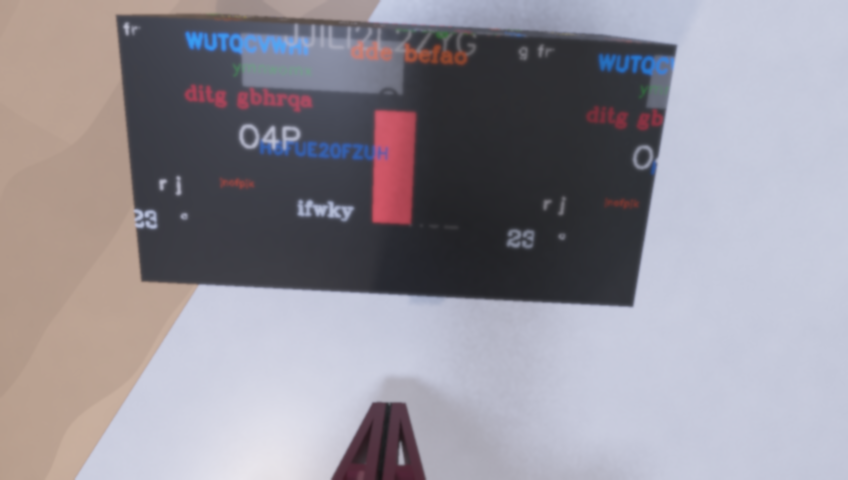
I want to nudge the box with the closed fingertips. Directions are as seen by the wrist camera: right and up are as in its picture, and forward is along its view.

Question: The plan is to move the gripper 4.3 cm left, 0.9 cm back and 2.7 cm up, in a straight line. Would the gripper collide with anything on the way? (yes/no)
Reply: no

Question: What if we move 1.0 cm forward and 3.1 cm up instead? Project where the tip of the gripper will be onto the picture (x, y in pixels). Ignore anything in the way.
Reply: [391, 286]

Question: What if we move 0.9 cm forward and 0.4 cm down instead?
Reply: [391, 414]

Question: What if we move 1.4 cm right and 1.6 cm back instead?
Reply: [445, 427]
